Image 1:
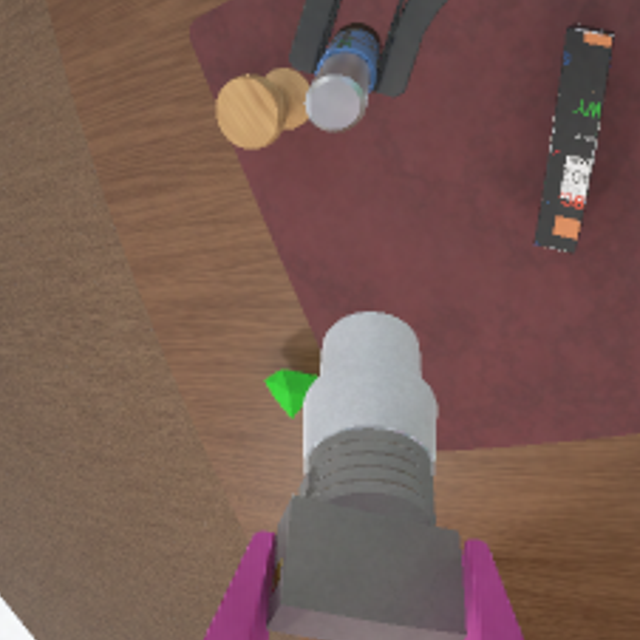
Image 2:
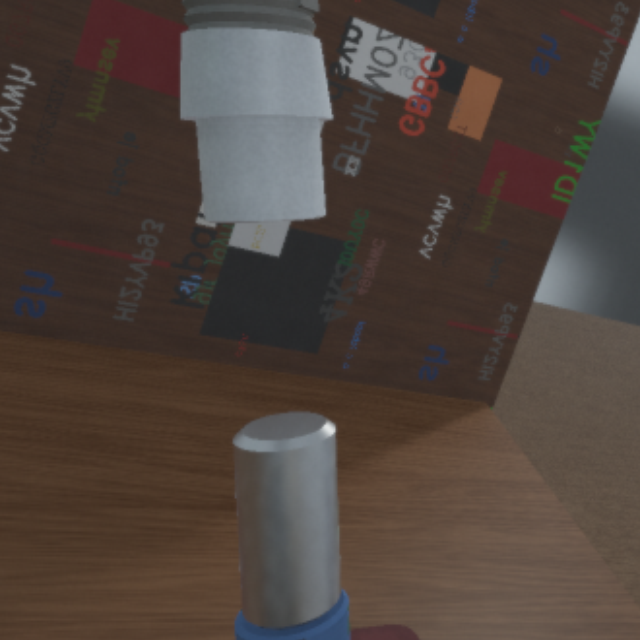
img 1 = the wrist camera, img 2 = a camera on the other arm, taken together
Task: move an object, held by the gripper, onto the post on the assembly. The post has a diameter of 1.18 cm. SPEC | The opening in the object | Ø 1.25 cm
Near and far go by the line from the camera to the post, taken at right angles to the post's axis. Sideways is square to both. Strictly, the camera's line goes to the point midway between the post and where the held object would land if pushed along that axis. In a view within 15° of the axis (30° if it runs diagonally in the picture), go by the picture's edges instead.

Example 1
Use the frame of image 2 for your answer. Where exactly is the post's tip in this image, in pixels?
[285, 425]

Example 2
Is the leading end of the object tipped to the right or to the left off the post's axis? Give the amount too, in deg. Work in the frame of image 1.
left, 2°

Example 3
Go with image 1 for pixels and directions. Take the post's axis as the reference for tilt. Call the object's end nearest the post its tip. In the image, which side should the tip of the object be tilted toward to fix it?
Right

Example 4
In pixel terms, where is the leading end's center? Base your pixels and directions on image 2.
[267, 218]

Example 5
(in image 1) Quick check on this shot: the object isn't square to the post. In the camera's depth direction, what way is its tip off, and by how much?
Toward the camera, 2°

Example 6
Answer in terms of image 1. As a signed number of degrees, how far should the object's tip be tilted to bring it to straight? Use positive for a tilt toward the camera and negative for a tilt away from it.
-2°

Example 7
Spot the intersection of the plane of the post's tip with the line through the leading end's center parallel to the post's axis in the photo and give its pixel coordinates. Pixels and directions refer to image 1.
[375, 289]

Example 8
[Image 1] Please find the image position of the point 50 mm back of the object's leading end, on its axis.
[368, 580]

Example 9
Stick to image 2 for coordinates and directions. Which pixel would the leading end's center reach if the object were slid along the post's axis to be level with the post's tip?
[272, 344]

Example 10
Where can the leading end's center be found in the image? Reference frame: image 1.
[370, 350]

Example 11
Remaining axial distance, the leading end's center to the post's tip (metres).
0.0220 m

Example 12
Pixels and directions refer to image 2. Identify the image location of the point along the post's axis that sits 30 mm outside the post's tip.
[275, 188]

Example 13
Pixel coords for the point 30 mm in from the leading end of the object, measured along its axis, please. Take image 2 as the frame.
[253, 38]

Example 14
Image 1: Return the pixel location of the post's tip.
[334, 105]

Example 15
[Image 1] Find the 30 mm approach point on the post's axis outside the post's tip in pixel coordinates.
[315, 158]

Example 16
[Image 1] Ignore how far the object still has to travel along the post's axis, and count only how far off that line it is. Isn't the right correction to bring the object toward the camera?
Yes

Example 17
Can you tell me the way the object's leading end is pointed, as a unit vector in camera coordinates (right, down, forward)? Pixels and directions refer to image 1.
[0.00, -0.58, 0.82]
